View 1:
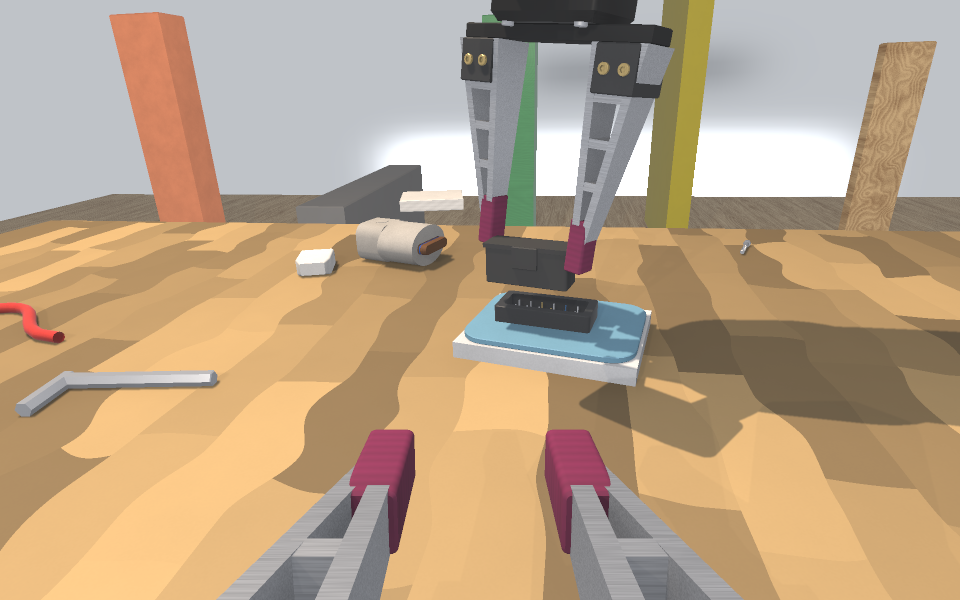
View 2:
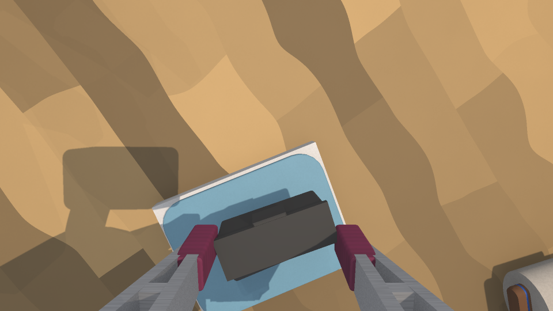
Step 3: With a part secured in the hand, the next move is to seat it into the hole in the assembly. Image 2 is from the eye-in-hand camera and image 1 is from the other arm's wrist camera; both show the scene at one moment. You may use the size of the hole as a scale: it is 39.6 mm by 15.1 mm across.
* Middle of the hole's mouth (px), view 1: [546, 302]
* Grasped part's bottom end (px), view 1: [530, 281]
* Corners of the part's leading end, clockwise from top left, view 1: [485, 281], [497, 272], [575, 281], [566, 292]
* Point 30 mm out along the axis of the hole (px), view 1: [547, 243]
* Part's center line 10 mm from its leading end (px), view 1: [530, 261]
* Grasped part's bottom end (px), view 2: [272, 221]
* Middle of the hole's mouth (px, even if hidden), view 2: [273, 241]
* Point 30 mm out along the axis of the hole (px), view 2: [280, 277]
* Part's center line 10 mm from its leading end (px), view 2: [275, 231]
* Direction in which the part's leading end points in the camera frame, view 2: [-0.09, -0.13, 0.99]
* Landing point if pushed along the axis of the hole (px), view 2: [270, 209]
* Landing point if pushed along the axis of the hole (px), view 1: [529, 312]
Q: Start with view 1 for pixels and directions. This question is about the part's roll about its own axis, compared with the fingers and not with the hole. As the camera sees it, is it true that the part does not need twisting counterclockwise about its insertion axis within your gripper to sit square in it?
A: Yes
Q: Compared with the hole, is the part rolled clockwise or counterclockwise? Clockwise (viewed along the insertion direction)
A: Clockwise
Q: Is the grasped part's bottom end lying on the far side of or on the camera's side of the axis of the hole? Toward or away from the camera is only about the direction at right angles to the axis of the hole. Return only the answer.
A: Camera's side
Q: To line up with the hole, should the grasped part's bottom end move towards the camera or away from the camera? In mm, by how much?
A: 13.1 mm away
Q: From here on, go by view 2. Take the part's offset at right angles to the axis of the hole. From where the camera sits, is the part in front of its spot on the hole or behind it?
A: in front
